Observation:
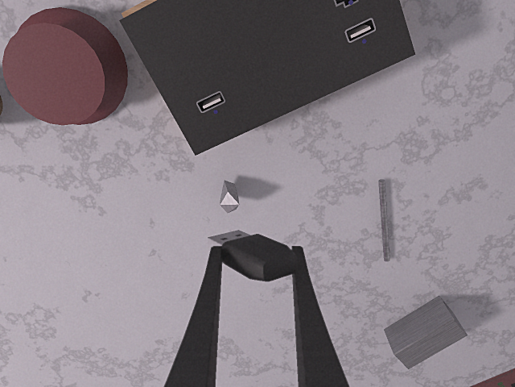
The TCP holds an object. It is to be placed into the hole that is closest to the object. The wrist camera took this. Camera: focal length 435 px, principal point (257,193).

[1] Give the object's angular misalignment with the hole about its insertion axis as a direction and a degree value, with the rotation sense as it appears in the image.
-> clockwise 25 deg

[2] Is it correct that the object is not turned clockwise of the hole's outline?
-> No

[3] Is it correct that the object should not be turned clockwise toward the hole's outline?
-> Yes

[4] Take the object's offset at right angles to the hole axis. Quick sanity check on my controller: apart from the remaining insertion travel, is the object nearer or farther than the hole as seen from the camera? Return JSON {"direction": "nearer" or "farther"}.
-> {"direction": "farther"}

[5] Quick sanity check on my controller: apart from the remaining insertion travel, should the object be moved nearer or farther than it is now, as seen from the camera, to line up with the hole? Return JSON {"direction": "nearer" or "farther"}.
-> {"direction": "nearer"}

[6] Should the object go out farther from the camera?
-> No

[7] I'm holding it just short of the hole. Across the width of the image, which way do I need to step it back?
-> To the left.

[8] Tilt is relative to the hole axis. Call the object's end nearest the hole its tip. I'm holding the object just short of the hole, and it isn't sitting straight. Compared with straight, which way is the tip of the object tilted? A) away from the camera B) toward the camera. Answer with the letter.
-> A

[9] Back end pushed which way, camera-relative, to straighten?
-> Away from the camera.

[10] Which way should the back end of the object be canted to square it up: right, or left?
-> It should be canted left.

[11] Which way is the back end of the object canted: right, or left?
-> It's canted right.
